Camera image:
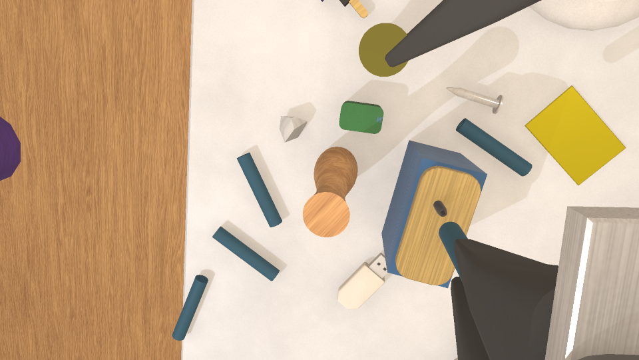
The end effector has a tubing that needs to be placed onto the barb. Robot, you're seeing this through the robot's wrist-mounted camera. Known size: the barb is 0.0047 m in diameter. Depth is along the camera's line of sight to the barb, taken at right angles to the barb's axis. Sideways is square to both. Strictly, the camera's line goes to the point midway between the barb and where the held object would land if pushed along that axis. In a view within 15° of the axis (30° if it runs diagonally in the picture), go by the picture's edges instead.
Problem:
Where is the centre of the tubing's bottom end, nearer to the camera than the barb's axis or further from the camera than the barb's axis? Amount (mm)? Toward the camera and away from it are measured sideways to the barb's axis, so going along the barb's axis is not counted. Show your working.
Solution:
Leading end at (449, 232), barb at (443, 212)
Gap along the axis ≈ 26.4 mm
Pushed straight on, it lands at (438, 212)
Its miss has a component of 2.3 px nearer to the camera
Scale that way ≈ 2.07 px/mm
Offset = 2.3 / 2.07 = 1.1 mm
Answer: Nearer, 1.1 mm
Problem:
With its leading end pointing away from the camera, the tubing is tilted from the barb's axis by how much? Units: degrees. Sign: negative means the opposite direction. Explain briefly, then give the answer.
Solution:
Leading end at (449, 232)
10 mm back along its center line: (455, 240)
If it were straight, that would be at (455, 240)
The difference has a component of 0.0 px nearer to the camera
At about 2.46 px/mm, that's 0.0 / 2.46 = 0.0 mm
Its tail end leans asin(0.0 / 10) = 0° that way
Answer: 0
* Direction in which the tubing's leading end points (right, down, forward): [0.08, -0.23, 0.97]
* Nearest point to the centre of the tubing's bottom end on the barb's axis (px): (454, 232)
